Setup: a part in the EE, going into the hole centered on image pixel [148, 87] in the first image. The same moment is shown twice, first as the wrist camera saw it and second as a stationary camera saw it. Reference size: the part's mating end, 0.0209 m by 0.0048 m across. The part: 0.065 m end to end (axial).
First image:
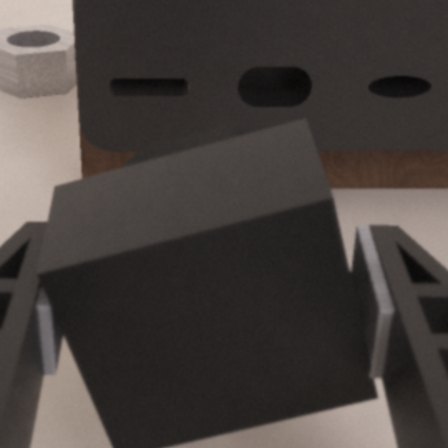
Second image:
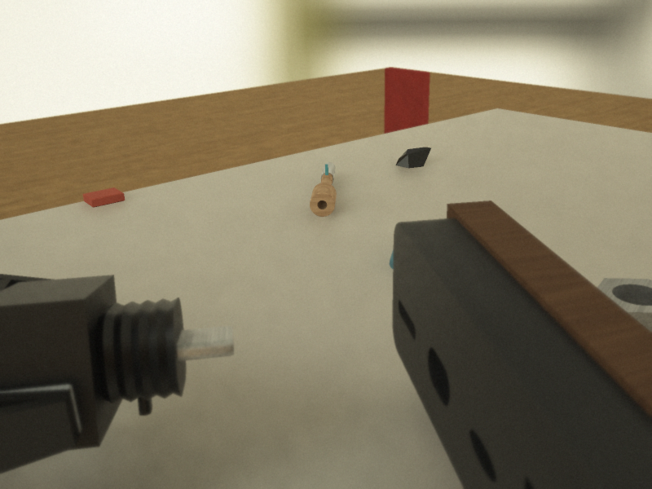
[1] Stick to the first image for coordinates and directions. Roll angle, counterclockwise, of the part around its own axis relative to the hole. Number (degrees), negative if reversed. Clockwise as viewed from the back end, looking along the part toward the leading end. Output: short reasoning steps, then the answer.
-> Across its leading end, its midline runs from [155, 172] to [244, 148]
Matched to the hole, that would run from [153, 160] to [245, 160]
So it's rolled about 16° counterclockwise
Answer: 16
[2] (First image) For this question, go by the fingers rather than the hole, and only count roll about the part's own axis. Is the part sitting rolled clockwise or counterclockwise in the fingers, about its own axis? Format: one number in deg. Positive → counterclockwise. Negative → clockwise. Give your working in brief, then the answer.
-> Across its leading end, its midline runs from [155, 172] to [244, 148]
Square in the fingers, that would run from [153, 160] to [245, 160]
So it's rolled about 16° counterclockwise
Answer: 16
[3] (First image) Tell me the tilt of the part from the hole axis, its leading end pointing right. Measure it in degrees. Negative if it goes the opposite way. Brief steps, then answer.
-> Leading end at [199, 160]
50 mm back along its center line: [211, 288]
If it were straight, that would be at [211, 288]
The difference has a component of 0.0 px right
At about 5.92 px/mm, that's 0.0 / 5.92 = 0.0 mm
Its back end leans asin(0.0 / 50) = 0° that way
Answer: 0
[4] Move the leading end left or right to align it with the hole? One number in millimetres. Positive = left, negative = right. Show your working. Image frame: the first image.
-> Leading end at [199, 160], hole at [148, 87]
Gap along the axis ≈ 55.5 mm
Pushed straight in, it lands at [191, 70]
Its miss has a component of 42.7 px right
Scale that way ≈ 3.77 px/mm
Offset = 42.7 / 3.77 = 11.3 mm
Answer: 11.3
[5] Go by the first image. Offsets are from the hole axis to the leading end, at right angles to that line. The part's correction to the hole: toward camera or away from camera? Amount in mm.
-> Away from camera, 4.4 mm.
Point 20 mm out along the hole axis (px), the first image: [148, 116]
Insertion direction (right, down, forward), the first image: [-0.03, -0.52, 0.85]
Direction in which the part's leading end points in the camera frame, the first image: [-0.03, -0.52, 0.85]
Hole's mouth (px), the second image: [406, 319]
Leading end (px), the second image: [233, 339]
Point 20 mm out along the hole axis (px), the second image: [345, 325]
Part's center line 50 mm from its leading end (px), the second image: [55, 356]
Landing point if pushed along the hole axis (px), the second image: [416, 322]
